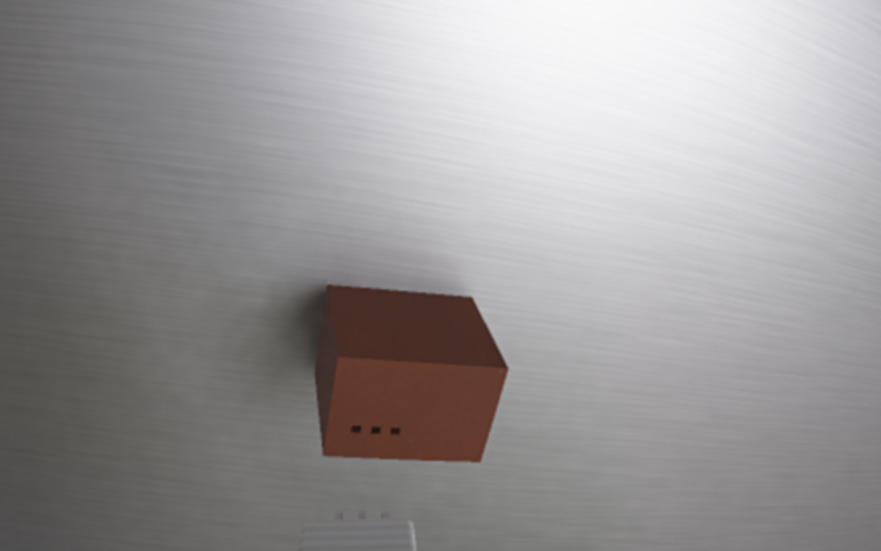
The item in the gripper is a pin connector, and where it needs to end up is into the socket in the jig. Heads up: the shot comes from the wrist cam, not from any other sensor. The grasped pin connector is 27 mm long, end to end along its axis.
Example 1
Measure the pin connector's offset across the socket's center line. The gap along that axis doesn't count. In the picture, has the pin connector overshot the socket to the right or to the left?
It has overshot to the left.
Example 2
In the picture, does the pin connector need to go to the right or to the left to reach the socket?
It needs to go to the right.
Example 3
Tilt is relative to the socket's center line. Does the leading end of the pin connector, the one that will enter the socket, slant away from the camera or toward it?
away
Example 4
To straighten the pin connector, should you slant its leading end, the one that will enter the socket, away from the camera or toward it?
toward
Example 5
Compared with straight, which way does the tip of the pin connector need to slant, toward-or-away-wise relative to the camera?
Toward the camera
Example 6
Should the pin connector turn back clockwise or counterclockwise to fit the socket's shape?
clockwise
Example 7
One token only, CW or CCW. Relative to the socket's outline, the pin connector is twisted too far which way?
CCW
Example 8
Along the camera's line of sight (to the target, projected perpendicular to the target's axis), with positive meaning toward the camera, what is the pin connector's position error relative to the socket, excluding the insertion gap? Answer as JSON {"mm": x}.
{"mm": 4}
